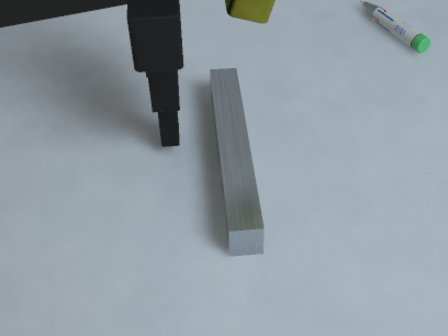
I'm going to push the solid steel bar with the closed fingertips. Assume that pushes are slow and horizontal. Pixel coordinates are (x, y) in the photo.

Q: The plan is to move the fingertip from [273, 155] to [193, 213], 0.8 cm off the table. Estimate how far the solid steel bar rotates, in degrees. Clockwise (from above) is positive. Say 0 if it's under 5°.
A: 25
